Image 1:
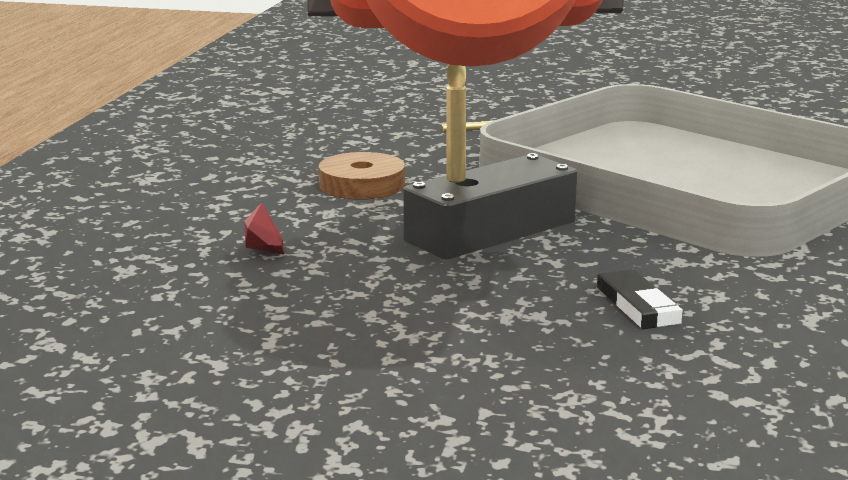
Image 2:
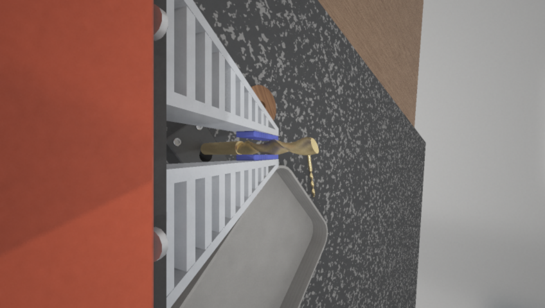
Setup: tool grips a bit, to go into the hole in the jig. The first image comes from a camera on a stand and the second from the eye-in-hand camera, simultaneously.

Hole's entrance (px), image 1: [466, 182]
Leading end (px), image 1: [456, 180]
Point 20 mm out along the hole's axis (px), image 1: [467, 136]
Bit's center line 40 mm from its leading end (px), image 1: [456, 86]
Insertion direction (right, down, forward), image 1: [0.00, 0.93, 0.36]
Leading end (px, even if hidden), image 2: [205, 148]
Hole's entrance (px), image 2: [205, 155]
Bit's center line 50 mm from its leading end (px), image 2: [252, 147]
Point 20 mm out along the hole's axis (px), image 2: [221, 155]
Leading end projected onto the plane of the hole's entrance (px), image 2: [204, 148]
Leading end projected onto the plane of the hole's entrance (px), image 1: [456, 183]

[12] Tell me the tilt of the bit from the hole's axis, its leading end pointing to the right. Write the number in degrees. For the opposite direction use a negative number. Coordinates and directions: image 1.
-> 1

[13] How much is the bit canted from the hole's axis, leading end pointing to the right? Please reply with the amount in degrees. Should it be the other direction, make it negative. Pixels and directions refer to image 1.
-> 1

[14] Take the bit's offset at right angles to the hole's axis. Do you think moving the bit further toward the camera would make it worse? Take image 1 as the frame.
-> Yes

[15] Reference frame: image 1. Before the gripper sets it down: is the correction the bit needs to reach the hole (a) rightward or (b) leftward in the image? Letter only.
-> a
